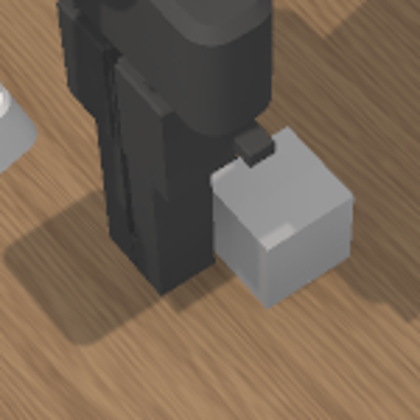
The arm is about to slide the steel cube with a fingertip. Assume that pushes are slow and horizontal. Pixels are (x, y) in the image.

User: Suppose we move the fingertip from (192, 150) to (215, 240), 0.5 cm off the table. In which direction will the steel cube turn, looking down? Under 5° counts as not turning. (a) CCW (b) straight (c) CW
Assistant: a
